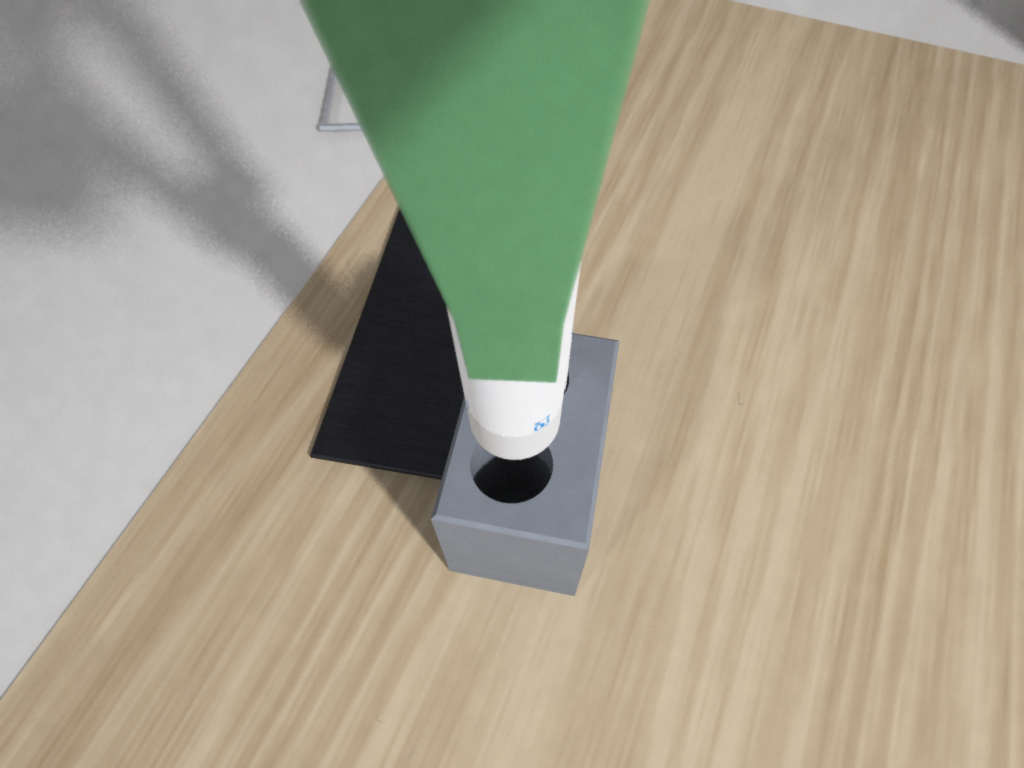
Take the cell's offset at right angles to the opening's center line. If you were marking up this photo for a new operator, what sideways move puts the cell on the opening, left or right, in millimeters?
Left, 1 mm
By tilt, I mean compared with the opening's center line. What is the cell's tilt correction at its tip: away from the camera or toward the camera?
The tip needs 5° toward the camera.
